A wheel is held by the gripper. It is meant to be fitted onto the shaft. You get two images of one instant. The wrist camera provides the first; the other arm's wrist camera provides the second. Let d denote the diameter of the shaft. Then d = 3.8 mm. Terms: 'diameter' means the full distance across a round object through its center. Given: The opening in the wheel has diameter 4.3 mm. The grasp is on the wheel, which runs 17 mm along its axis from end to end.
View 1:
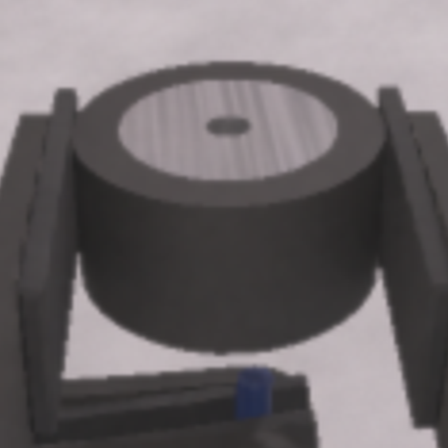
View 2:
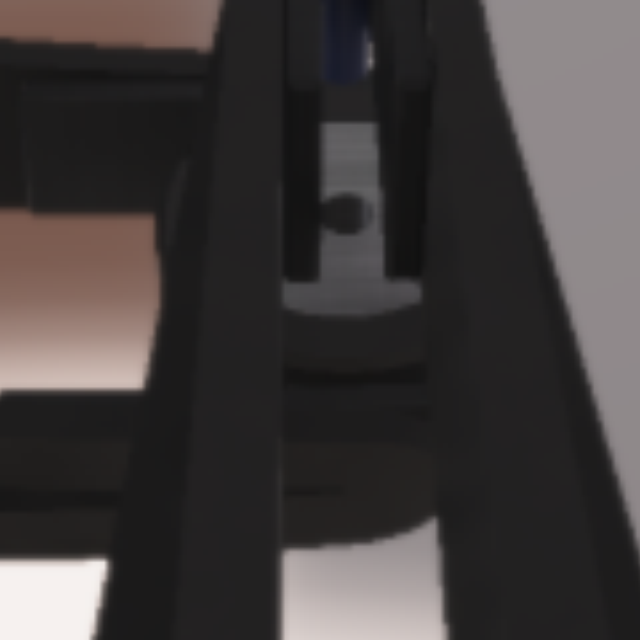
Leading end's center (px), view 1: x=229, y=270
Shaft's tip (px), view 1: x=255, y=372
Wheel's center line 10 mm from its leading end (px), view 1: x=228, y=185
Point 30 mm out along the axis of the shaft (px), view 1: x=261, y=127
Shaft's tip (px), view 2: x=341, y=70
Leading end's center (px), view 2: x=346, y=213
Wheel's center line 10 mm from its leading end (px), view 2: x=347, y=291
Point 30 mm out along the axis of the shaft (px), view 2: x=335, y=311
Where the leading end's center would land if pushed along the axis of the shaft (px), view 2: x=349, y=98
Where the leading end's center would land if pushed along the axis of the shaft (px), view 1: x=227, y=371
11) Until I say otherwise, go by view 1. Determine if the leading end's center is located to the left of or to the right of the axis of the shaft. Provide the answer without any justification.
Left
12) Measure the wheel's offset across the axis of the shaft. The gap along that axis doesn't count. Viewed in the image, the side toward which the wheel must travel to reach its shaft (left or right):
Right
